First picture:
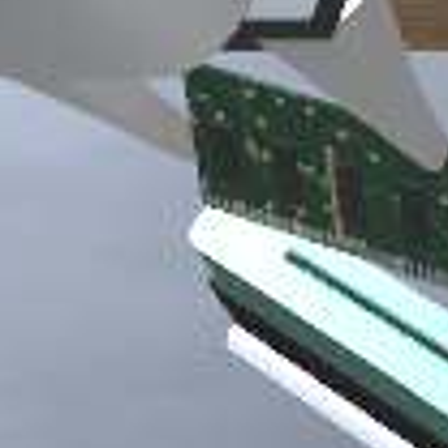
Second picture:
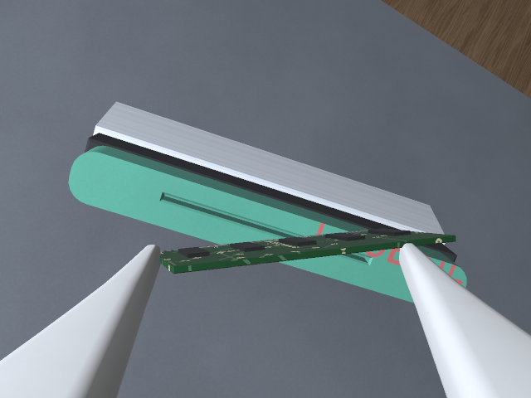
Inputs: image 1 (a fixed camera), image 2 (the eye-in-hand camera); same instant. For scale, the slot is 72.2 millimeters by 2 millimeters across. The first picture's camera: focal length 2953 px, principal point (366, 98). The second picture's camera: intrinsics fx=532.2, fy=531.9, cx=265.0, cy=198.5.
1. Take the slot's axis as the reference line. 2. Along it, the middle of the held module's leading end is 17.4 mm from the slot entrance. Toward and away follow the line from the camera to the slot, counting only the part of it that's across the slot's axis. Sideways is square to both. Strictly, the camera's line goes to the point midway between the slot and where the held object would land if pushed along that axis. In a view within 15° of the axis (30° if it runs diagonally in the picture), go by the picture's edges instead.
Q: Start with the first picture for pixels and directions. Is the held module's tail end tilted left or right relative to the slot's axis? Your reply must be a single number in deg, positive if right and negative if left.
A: 19
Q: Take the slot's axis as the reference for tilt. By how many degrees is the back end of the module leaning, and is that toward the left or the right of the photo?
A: 19°, toward the right.
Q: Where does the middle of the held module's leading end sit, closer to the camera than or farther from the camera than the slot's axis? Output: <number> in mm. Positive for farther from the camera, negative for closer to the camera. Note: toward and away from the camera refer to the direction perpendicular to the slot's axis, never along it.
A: 0
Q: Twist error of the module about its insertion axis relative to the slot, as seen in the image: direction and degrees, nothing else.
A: counterclockwise 20°
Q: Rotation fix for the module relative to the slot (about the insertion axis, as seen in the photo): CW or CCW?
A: CW
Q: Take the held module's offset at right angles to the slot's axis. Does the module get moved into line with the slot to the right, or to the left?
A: left
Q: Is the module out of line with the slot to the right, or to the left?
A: right
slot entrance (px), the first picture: (390, 319)
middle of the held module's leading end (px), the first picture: (360, 256)
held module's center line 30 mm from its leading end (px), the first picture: (346, 135)
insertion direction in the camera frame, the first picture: [0.41, 0.69, 0.60]
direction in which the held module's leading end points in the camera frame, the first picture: [0.08, 0.79, 0.61]
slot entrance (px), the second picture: (269, 230)
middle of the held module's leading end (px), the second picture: (275, 241)
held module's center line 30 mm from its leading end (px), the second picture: (316, 250)
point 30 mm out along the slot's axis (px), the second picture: (277, 261)
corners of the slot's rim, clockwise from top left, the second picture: (167, 195), (367, 257), (365, 262), (165, 201)
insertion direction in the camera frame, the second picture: [-0.07, -0.23, 0.97]
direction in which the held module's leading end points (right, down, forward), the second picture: [-0.32, 0.01, 0.95]
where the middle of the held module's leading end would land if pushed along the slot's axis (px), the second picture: (271, 225)
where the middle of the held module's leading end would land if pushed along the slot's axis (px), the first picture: (396, 314)
